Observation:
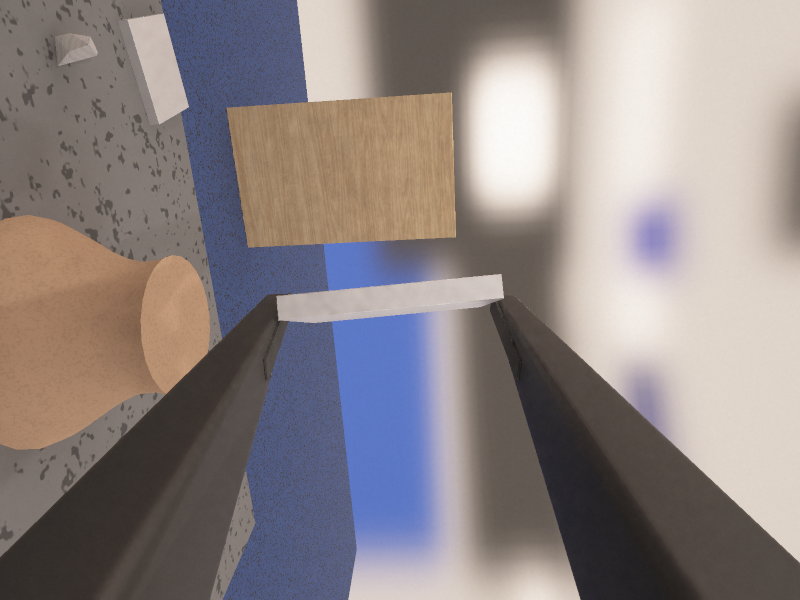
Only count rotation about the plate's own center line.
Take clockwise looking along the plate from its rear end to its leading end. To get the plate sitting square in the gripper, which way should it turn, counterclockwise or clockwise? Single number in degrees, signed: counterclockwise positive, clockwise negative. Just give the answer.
-6
